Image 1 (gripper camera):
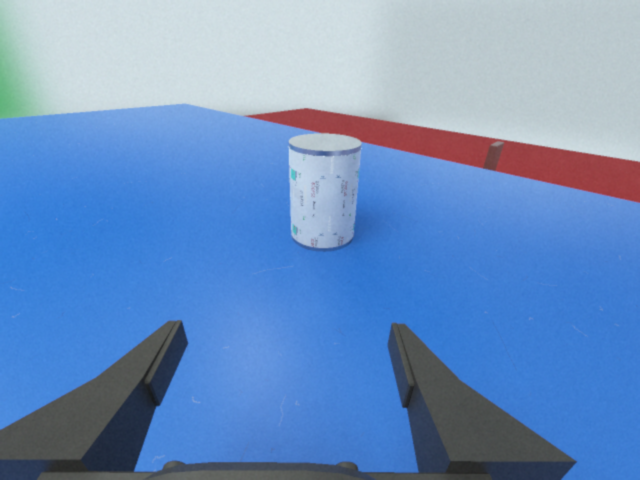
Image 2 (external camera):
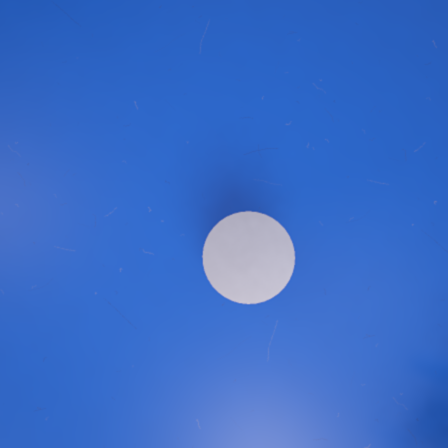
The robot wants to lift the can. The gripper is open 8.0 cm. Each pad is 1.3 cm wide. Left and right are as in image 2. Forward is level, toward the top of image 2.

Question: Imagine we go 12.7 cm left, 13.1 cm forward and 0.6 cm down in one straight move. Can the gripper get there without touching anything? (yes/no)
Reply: yes
